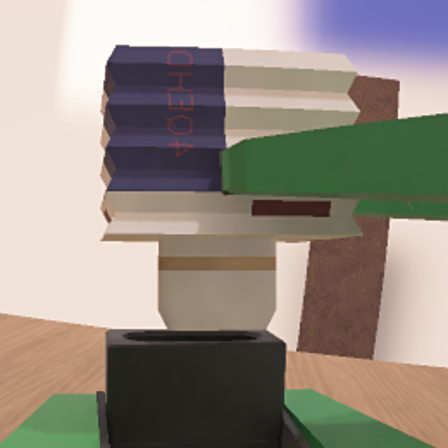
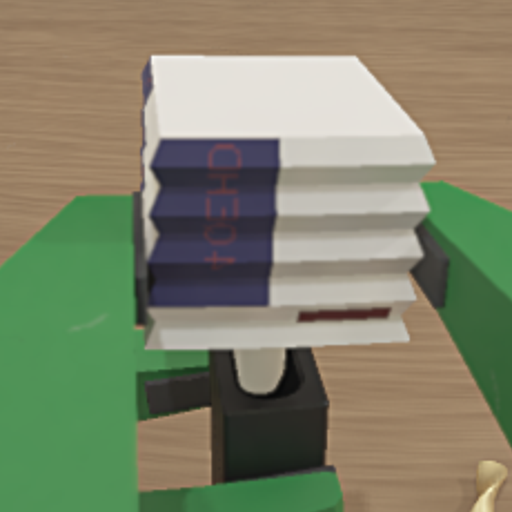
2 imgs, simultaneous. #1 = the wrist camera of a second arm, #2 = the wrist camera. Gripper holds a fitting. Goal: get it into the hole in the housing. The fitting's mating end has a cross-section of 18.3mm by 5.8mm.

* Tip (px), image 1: (217, 328)
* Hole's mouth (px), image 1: (192, 335)
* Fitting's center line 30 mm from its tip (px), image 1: (216, 132)
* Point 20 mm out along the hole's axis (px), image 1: (194, 205)
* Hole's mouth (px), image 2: (263, 354)
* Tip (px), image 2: (253, 361)
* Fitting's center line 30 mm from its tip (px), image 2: (268, 161)
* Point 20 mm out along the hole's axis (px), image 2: (263, 229)
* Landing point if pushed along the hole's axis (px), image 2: (253, 369)
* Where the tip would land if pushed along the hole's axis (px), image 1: (217, 337)
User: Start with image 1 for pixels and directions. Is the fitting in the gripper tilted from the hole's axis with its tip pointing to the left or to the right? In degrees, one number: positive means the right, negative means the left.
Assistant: 0
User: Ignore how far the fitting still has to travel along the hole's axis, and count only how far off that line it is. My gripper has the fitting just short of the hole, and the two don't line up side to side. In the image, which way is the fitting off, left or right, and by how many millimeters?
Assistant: Right, 3.7 mm
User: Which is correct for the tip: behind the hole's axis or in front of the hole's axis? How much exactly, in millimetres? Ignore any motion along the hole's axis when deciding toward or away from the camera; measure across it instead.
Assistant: In front, 1.3 mm
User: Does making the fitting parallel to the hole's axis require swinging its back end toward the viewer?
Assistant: Yes
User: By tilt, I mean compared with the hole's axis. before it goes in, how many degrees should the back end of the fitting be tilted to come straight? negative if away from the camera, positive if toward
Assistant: +4°
